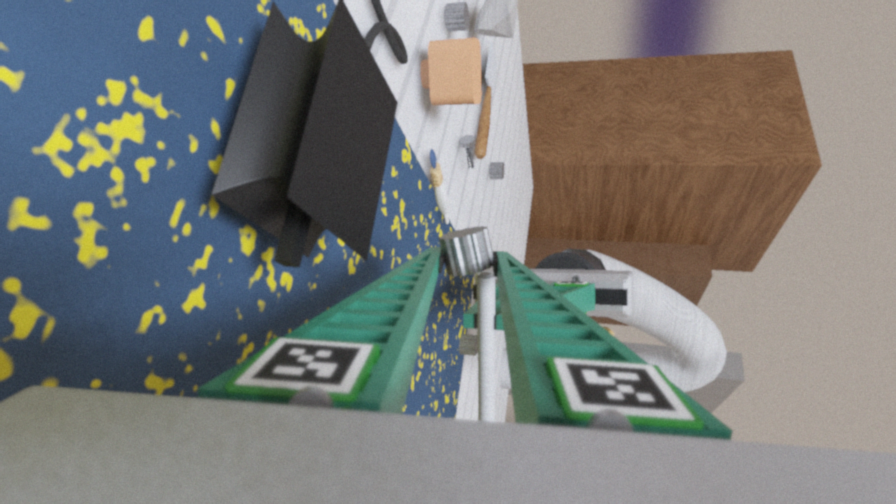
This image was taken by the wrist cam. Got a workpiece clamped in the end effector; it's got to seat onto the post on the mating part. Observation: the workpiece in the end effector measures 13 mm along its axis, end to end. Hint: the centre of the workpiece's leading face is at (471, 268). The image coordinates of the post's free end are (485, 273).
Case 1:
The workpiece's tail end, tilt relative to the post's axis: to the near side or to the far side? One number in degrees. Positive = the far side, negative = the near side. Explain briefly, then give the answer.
Leading end at (471, 268)
10 mm back along its center line: (464, 241)
If it were straight, that would be at (470, 240)
The difference has a component of 0.0 px to the far side
At about 0.56 px/mm, that's 0.0 / 0.56 = 0.0 mm
Its tail end leans asin(0.0 / 10) = 0° that way
Answer: 0
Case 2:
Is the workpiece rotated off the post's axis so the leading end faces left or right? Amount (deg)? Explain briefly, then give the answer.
Leading end at (471, 268)
10 mm back along its center line: (464, 241)
If it were straight, that would be at (470, 240)
The difference has a component of 5.8 px left
At about 2.88 px/mm, that's 5.8 / 2.88 = 2.0 mm
Its tail end leans asin(2.0 / 10) = 12° that way, so its leading end points right
Answer: Right, 12 degrees
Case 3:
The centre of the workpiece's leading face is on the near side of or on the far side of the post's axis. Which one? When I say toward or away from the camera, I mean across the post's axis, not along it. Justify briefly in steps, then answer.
Leading end at (471, 268), post at (485, 273)
Gap along the axis ≈ 3.2 mm
Pushed straight on, it lands at (471, 277)
Its miss has a component of 3.7 px to the near side
Scale that way ≈ 0.73 px/mm
Offset = 3.7 / 0.73 = 5.1 mm
Answer: Near side
